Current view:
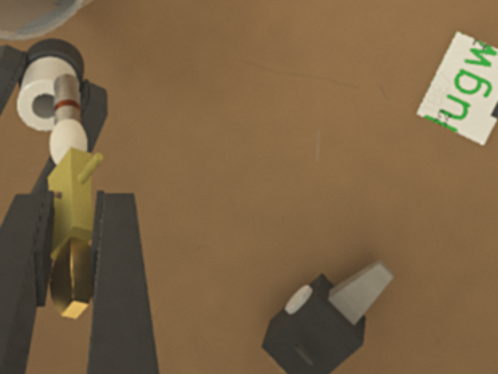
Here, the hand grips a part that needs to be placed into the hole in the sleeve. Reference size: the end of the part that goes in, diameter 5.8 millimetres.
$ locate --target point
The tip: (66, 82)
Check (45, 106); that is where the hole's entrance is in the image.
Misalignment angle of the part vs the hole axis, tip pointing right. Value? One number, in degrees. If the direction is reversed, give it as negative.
-8
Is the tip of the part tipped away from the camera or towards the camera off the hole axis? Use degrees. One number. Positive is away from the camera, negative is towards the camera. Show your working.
Tip at (66, 82)
50 mm back along its center line: (73, 269)
If it were straight, that would be at (47, 201)
The difference has a component of 72.7 px away from the camera
At about 4.87 px/mm, that's 72.7 / 4.87 = 14.9 mm
Its back end leans asin(14.9 / 50) = 17° that way, so its tip points towards the camera
Answer: -17
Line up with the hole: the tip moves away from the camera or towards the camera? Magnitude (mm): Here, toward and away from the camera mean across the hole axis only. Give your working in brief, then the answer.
Tip at (66, 82), hole at (45, 106)
Gap along the axis ≈ 1.6 mm
Pushed straight in, it lands at (66, 79)
Its miss has a component of 29.5 px towards the camera
Scale that way ≈ 3.9 px/mm
Offset = 29.5 / 3.9 = 7.6 mm
Answer: Away, 7.6 mm
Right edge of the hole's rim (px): (59, 108)
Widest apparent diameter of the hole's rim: 28 px
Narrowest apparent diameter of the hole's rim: 25 px
